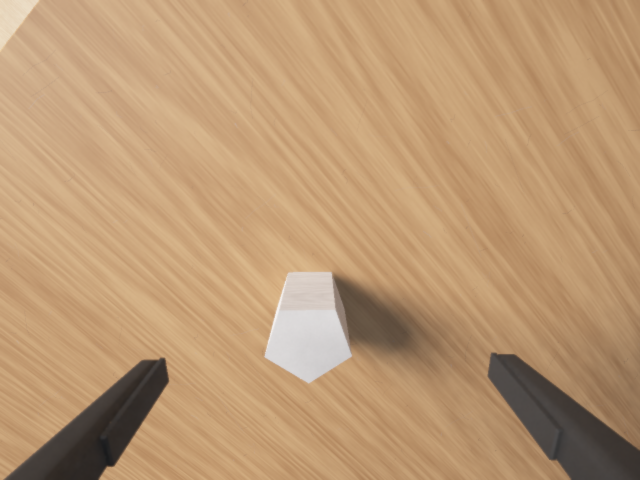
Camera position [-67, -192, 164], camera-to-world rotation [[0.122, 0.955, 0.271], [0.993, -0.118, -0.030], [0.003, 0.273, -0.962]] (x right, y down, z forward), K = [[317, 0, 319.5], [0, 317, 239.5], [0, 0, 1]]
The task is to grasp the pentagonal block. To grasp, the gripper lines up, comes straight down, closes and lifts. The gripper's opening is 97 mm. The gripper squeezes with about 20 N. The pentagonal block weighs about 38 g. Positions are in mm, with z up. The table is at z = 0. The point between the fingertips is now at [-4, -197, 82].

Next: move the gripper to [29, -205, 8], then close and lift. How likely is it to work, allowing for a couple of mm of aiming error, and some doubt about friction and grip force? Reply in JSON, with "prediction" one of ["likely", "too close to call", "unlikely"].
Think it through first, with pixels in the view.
Open fingertips: [229, 331] and [404, 328]
Their height above the table: 8 mm
Way in: clear.
The fingers overlap it by 35 mm from their tips.
They only catch its edge, so the first finger pushes it aside.
Answer: {"prediction": "unlikely"}

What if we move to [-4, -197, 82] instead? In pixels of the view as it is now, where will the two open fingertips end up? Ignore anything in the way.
[167, 367] and [488, 362]

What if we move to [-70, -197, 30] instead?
[185, 146] and [425, 142]
